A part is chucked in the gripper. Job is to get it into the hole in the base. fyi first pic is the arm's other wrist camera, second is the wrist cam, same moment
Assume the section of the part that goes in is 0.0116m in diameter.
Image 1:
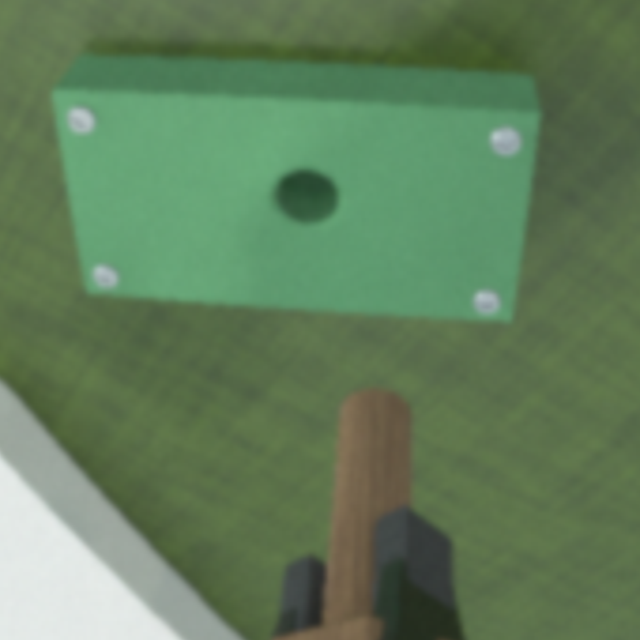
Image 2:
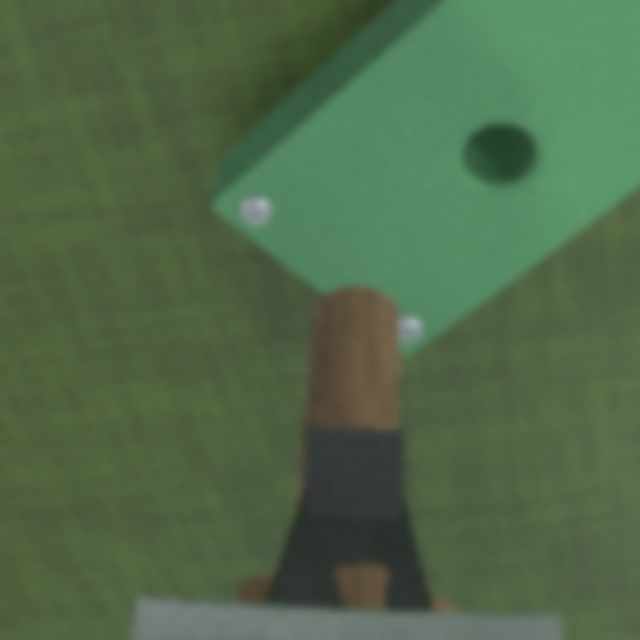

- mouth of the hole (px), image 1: [306, 200]
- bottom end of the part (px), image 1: [375, 414]
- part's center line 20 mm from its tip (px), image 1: [372, 507]
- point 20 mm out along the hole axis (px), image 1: [292, 264]
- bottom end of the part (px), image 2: [355, 317]
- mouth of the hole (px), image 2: [499, 157]
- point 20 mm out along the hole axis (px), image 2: [509, 231]
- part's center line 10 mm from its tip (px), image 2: [353, 371]
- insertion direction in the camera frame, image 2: [0.03, -0.46, 0.89]
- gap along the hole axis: 38.8 mm
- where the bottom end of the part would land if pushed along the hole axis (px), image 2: [363, 158]
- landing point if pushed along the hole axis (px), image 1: [388, 270]

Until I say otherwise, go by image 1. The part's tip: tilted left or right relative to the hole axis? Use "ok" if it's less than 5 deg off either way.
ok

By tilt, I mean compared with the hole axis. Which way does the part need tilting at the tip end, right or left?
Right

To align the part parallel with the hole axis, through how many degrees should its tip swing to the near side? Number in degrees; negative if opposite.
2

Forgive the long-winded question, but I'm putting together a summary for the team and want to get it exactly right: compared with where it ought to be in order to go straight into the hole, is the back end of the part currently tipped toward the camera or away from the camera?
Toward

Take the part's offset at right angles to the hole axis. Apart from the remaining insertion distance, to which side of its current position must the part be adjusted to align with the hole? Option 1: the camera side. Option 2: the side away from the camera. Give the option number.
1

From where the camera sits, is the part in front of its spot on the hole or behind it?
behind
